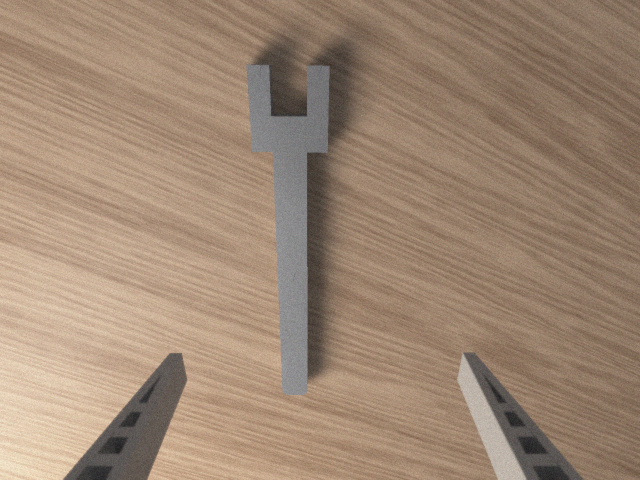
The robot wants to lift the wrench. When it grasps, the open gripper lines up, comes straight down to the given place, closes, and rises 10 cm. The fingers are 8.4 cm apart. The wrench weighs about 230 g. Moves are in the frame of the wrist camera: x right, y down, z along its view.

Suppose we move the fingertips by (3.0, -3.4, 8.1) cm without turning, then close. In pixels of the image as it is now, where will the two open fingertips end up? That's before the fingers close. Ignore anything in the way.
(298, 249) and (460, 249)

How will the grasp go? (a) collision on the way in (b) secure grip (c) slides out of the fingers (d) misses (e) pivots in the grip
a
